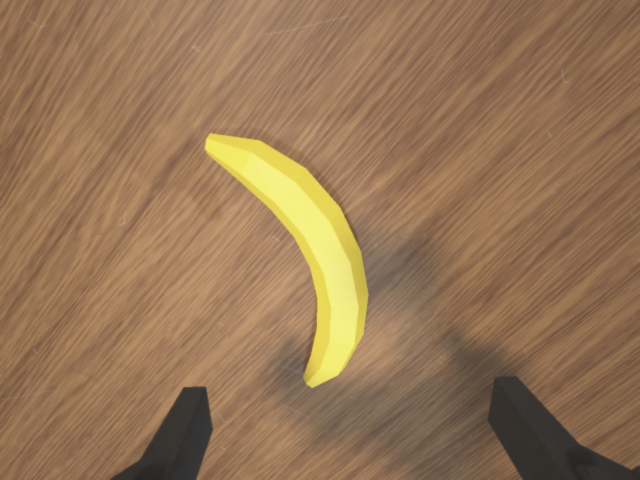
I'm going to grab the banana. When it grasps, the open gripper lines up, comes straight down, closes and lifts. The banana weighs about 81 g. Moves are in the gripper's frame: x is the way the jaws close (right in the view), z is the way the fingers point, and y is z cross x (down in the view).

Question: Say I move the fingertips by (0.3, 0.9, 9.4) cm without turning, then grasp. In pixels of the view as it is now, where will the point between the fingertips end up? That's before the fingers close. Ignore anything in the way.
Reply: (340, 298)

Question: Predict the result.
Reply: It's held firmly, and lifts cleanly.
